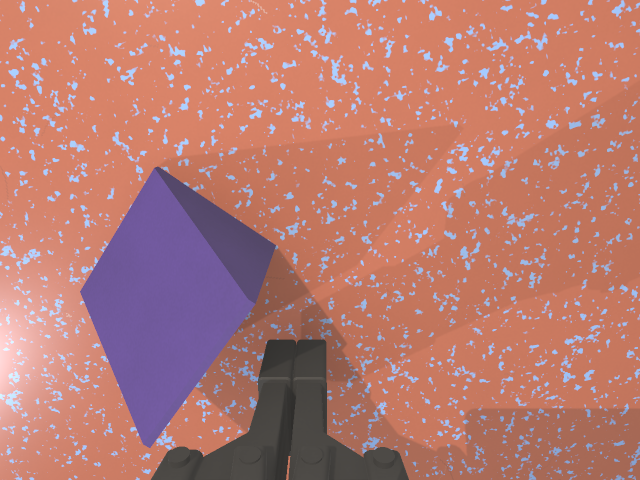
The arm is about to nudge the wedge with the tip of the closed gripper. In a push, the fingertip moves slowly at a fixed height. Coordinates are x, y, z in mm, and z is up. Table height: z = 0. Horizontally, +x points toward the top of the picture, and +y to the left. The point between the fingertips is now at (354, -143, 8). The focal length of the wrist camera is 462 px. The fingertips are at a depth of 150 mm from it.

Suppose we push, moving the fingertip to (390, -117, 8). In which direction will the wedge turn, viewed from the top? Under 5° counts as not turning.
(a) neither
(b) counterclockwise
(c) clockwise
b
